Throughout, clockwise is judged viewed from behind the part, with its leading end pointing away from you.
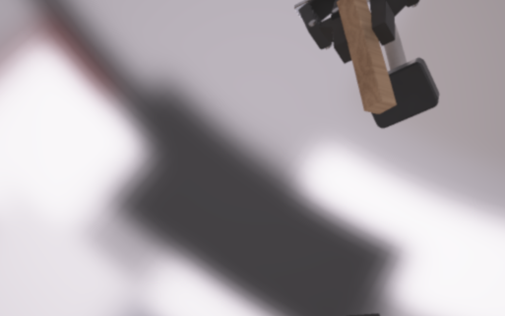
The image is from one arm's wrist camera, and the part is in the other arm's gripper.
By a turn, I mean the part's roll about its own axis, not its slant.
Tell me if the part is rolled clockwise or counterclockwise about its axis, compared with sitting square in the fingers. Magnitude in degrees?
Clockwise, 20 degrees
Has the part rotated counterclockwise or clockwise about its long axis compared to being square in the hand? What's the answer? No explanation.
Clockwise
